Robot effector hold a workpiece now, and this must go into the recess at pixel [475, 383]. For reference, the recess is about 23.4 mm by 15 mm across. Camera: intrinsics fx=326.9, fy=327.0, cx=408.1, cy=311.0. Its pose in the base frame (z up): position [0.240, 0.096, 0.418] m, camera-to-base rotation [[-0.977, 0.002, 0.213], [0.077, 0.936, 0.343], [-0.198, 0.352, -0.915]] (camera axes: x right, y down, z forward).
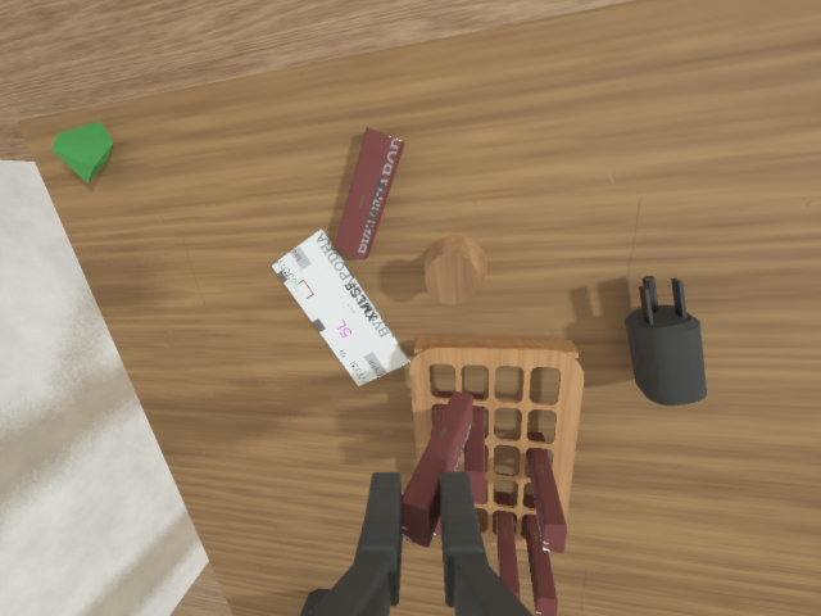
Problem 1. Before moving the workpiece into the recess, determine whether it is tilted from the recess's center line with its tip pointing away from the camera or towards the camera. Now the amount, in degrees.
1° towards
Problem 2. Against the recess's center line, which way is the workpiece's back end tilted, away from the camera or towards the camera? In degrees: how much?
1° away
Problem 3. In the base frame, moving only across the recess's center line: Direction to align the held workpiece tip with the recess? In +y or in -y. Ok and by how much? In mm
3.8 mm +y
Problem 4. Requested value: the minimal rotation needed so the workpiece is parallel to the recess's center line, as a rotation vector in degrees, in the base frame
[1, -12, 0]
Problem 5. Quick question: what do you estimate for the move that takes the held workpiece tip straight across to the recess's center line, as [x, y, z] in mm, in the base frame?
[-5.5, 3.8, 0.0]
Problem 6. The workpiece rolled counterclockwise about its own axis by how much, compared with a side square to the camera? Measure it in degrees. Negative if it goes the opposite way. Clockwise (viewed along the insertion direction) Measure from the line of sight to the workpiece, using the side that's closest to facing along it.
17
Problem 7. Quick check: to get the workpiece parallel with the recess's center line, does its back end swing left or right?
Right
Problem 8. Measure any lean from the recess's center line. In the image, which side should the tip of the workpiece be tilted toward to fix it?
Left
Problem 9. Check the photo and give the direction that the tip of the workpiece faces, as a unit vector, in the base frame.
[-0.20, -0.01, -0.98]
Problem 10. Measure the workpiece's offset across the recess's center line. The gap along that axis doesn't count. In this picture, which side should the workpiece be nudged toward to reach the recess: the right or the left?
It should be nudged toward the right.
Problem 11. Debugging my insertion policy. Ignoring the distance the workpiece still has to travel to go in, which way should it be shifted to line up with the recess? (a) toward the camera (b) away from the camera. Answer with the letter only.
b
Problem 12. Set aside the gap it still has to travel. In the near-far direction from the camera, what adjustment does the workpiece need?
Move it farther from the camera.
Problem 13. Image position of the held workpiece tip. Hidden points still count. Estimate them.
(462, 407)
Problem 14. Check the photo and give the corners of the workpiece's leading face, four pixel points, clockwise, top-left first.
(452, 389), (473, 394), (472, 425), (452, 420)
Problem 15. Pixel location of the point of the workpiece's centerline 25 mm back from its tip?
(447, 444)
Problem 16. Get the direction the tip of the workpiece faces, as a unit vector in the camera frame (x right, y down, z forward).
[0.39, -0.36, 0.85]
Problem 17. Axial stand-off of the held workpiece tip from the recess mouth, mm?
27.4 mm
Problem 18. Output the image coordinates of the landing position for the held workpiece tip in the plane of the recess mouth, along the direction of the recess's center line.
(465, 377)
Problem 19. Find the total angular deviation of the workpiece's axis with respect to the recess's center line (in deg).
12
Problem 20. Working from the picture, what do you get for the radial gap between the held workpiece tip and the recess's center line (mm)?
6.6
